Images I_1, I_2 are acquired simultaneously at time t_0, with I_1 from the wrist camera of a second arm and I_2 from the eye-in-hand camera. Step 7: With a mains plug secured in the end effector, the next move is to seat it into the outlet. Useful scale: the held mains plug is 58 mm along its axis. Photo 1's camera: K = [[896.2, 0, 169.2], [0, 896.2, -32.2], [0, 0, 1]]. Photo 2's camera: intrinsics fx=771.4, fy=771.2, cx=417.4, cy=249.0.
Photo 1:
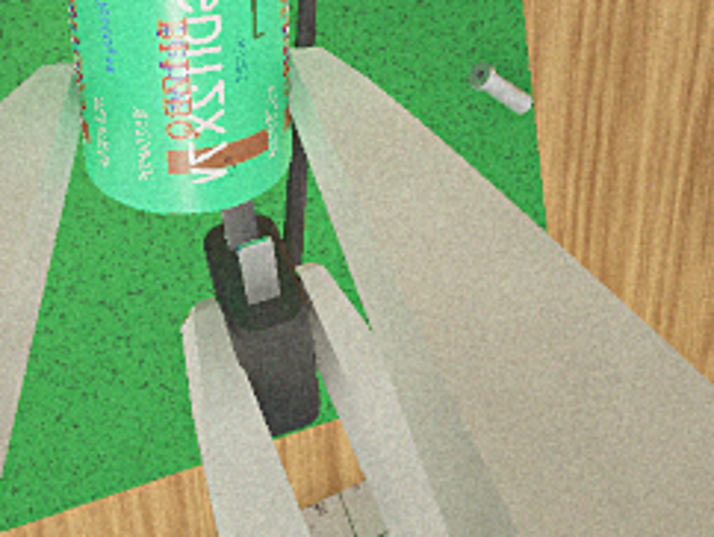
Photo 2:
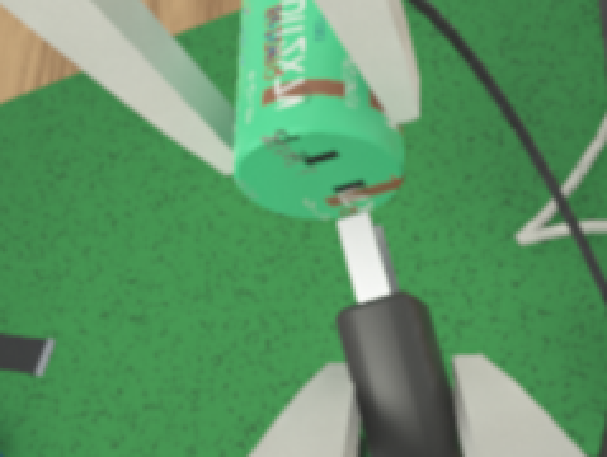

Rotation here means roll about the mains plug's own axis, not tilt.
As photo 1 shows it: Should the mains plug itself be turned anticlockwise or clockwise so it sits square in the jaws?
anticlockwise
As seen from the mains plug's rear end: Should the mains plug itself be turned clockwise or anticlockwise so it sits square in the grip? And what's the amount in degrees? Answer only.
clockwise, 10°
